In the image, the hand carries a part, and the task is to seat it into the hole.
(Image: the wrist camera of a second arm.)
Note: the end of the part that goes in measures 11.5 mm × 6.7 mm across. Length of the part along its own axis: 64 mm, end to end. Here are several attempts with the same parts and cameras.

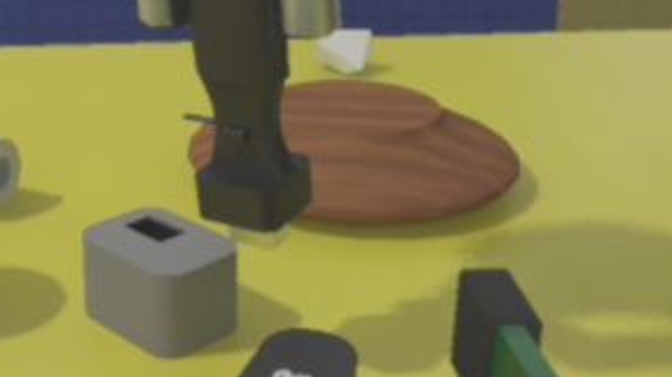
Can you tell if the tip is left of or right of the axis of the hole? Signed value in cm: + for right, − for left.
2.39
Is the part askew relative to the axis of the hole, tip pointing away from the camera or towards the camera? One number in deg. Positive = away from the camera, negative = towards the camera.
3
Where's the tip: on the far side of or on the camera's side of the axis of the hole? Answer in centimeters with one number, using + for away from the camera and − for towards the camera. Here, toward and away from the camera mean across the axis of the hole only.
-2.25

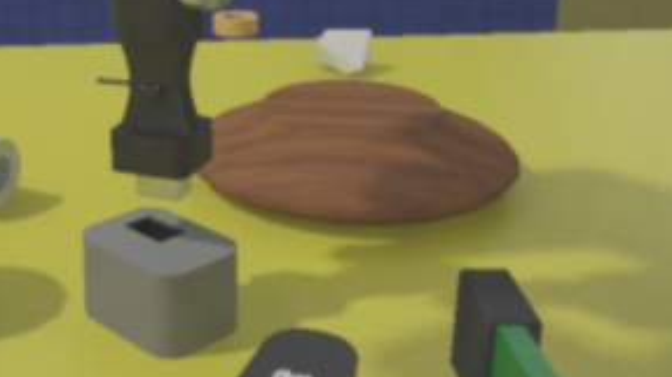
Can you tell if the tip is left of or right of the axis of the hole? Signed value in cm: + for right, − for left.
0.23
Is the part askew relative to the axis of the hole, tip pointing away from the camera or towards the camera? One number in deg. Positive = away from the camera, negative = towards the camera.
-2
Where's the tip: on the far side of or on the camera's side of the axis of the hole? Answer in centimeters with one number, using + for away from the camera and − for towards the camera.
-0.24

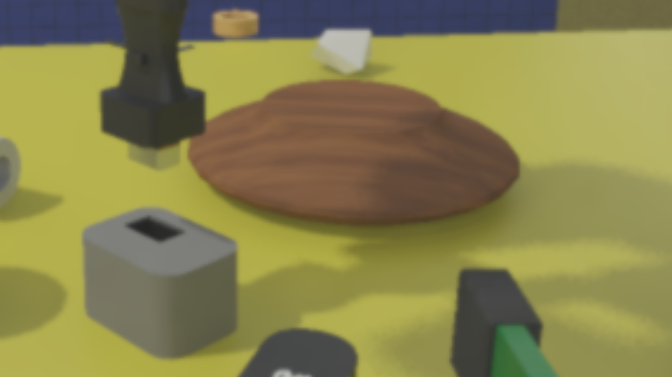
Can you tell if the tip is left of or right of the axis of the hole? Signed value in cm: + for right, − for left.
0.00
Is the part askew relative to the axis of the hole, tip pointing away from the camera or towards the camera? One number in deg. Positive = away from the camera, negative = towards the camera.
0
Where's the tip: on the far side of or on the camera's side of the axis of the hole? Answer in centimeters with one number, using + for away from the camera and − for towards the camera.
0.00

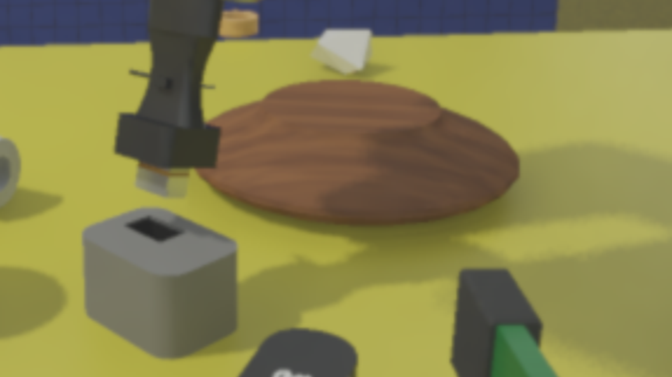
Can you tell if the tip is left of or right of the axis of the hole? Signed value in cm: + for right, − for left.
0.14
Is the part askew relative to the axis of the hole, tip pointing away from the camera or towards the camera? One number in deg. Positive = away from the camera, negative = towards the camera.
-12
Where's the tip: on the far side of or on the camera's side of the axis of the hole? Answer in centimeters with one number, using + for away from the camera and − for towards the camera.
-0.06

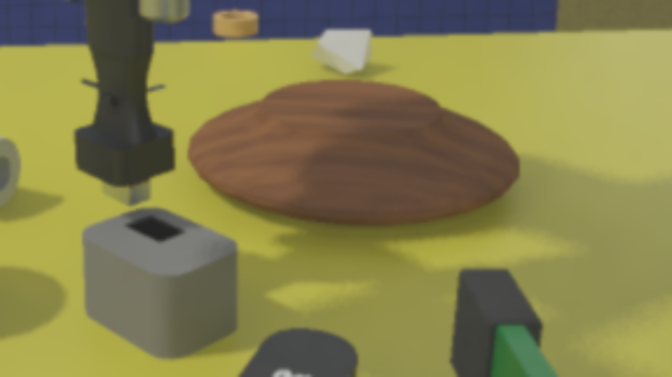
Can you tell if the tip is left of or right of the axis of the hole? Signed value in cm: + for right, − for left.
-0.67
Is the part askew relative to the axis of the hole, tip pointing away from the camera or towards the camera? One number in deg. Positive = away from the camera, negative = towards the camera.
1
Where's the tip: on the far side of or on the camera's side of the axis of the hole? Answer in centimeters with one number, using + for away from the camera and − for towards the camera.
0.91

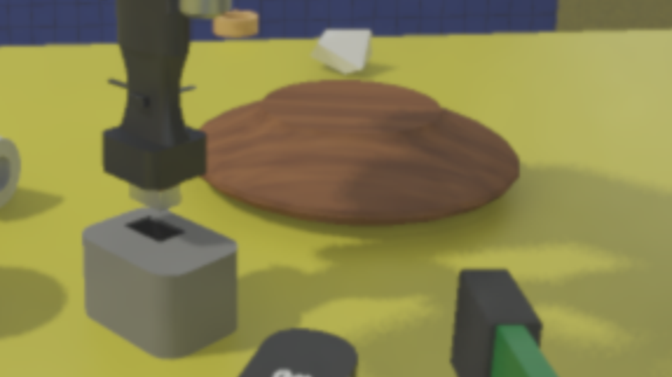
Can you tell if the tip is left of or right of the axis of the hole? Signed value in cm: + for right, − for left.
0.01
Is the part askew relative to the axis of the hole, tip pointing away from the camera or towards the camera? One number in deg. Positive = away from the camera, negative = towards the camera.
0
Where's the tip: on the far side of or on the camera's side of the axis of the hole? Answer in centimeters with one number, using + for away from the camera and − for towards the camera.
-0.01

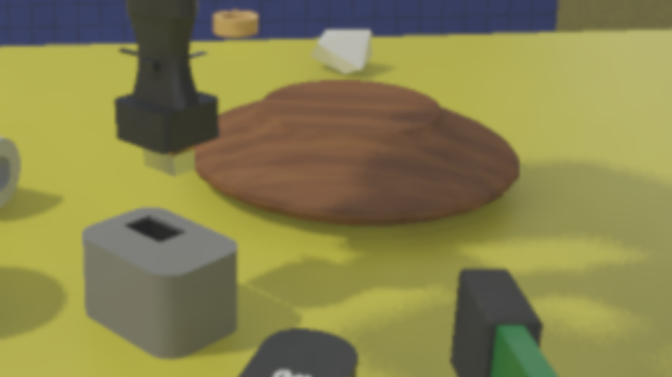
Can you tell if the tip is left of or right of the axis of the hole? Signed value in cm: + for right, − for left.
0.37
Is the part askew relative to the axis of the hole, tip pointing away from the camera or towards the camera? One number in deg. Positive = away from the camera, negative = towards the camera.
-1
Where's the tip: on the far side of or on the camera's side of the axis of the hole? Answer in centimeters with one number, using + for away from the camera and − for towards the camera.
0.27
